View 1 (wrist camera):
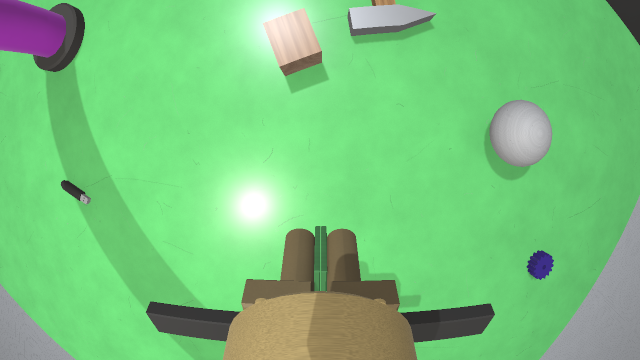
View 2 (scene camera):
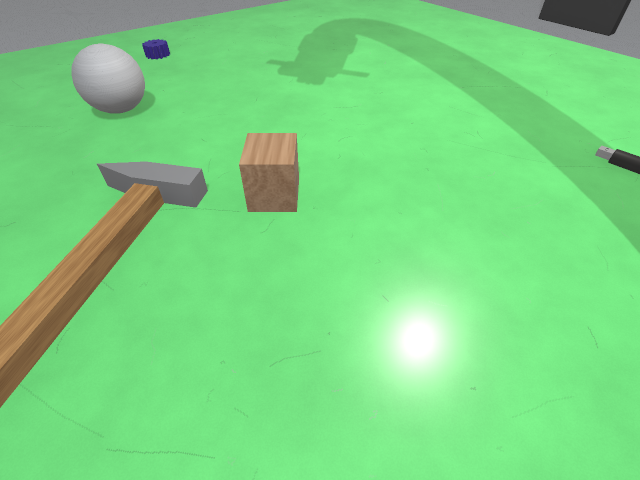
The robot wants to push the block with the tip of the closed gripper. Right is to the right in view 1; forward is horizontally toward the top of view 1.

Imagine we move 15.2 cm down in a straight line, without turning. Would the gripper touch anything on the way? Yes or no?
No
